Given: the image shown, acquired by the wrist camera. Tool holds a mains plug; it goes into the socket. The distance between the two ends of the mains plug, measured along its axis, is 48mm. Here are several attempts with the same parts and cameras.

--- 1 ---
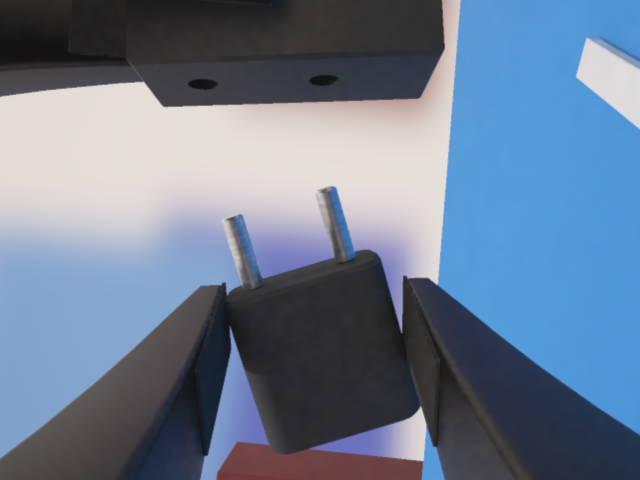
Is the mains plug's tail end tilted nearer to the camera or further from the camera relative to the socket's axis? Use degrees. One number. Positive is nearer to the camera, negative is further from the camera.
-16

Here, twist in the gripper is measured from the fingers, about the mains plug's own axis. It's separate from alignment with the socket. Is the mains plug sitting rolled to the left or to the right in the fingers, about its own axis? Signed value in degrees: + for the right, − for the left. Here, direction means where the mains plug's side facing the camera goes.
2

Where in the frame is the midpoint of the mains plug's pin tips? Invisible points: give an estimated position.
(278, 202)

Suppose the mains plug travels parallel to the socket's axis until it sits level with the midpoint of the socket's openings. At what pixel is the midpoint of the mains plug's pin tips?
(276, 127)

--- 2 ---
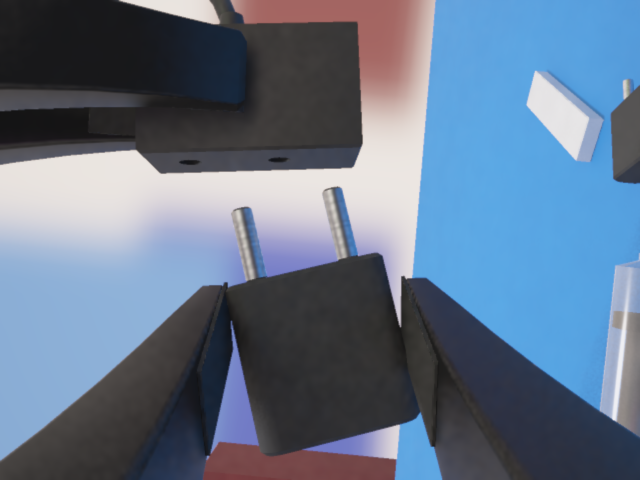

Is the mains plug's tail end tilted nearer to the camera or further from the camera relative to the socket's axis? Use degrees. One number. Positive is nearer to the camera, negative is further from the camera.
0

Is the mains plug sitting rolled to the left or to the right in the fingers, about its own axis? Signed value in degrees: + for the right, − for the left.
3

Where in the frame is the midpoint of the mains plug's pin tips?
(286, 198)

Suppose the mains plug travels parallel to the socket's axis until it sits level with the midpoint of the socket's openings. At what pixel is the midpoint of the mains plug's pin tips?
(284, 153)

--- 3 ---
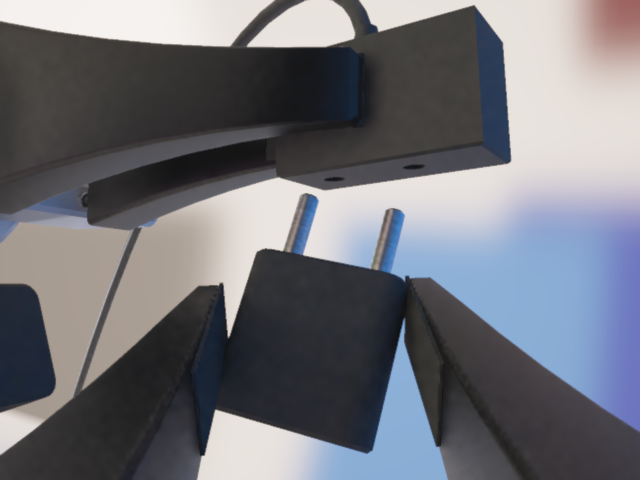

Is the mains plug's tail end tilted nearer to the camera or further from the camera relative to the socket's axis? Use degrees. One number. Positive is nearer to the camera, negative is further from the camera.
13

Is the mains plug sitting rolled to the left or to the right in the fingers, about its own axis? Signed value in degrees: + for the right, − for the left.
-12

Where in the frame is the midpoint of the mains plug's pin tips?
(351, 203)

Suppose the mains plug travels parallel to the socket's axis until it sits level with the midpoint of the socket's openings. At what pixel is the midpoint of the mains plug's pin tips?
(350, 173)

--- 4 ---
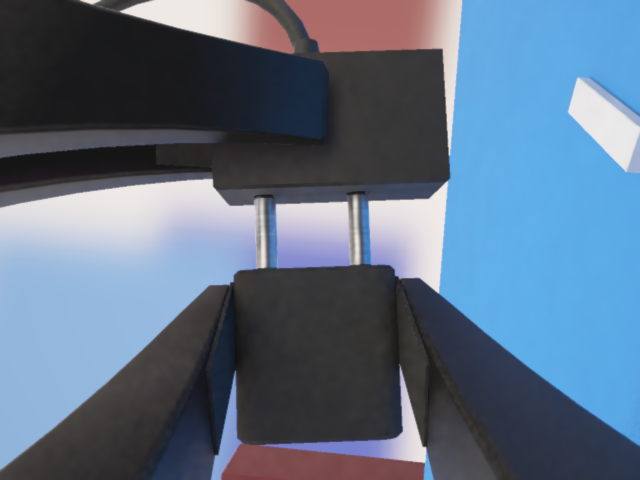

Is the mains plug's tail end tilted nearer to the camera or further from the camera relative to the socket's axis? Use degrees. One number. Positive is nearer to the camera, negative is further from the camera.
0

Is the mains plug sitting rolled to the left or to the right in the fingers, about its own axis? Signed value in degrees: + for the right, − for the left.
0

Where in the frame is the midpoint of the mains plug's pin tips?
(311, 195)

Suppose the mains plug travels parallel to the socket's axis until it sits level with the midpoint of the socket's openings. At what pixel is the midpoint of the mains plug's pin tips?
(311, 194)

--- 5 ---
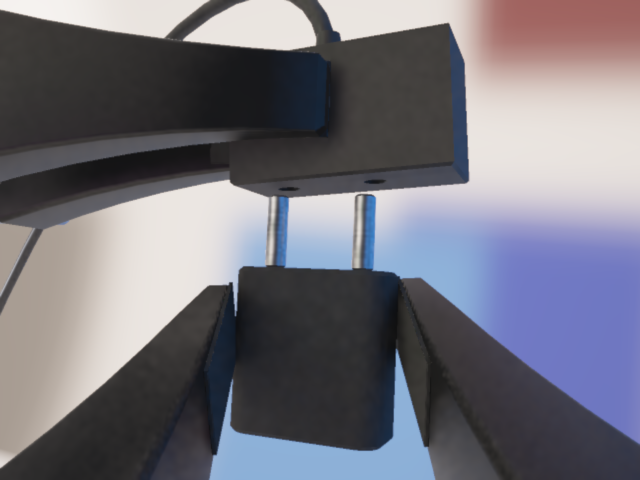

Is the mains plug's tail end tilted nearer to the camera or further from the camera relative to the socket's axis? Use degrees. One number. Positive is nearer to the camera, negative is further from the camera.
-2

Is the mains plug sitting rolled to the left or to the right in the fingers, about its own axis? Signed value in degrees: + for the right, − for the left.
-22

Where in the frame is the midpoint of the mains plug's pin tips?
(321, 195)

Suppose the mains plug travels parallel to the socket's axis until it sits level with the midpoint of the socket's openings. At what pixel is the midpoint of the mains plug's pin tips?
(320, 184)

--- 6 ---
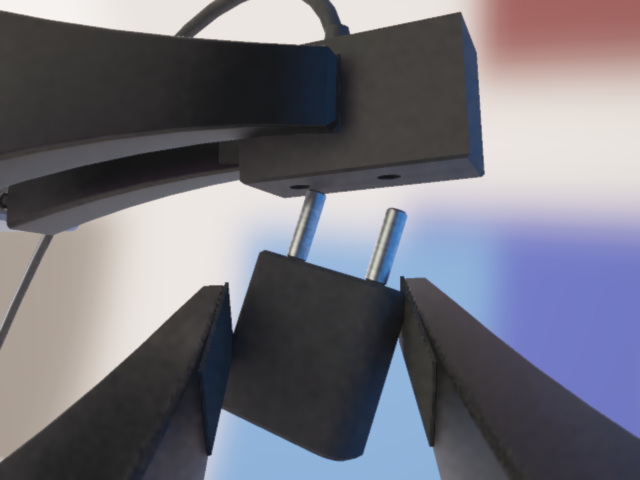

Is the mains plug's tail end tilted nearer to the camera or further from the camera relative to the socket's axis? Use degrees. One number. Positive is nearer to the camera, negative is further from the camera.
-1

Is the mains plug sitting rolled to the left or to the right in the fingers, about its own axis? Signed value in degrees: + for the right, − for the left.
-30

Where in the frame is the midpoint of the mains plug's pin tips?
(356, 200)

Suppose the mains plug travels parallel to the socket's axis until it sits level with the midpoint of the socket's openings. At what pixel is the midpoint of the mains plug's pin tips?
(355, 182)

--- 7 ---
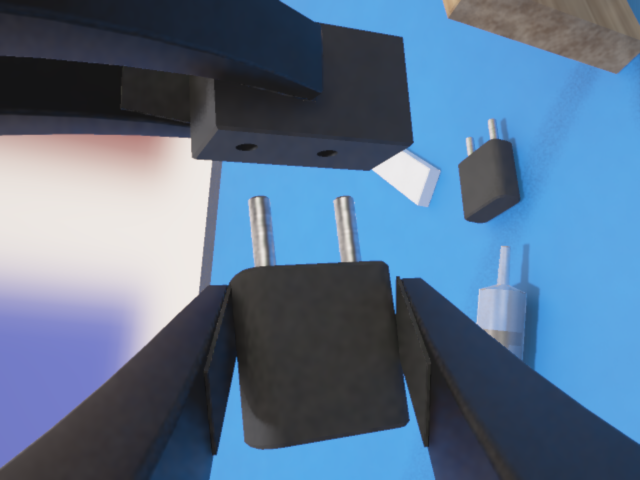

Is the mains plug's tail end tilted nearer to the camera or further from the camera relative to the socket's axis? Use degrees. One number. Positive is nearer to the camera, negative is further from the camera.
1

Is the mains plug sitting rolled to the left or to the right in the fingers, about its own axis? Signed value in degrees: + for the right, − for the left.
23

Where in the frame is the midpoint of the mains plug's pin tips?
(302, 197)

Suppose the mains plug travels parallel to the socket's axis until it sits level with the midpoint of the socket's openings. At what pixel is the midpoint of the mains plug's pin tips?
(298, 142)

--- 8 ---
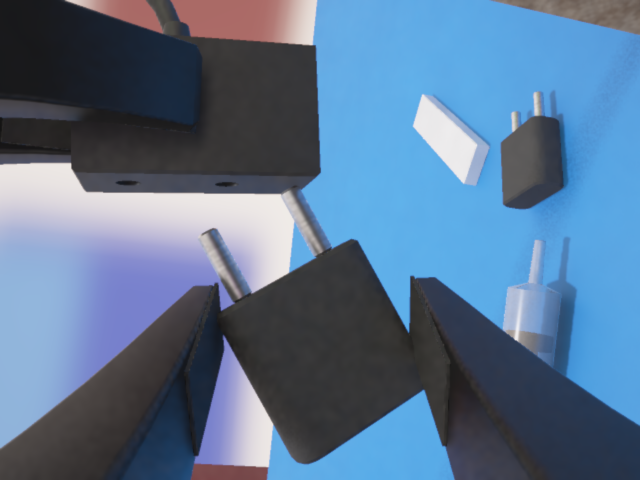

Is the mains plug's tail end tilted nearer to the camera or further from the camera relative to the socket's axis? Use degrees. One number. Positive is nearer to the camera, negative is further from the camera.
-1

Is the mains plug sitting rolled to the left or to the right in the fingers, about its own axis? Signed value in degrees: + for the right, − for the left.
16

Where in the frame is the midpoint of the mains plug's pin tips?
(248, 210)

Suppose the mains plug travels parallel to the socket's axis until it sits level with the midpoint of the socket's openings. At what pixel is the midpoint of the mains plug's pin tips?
(247, 184)
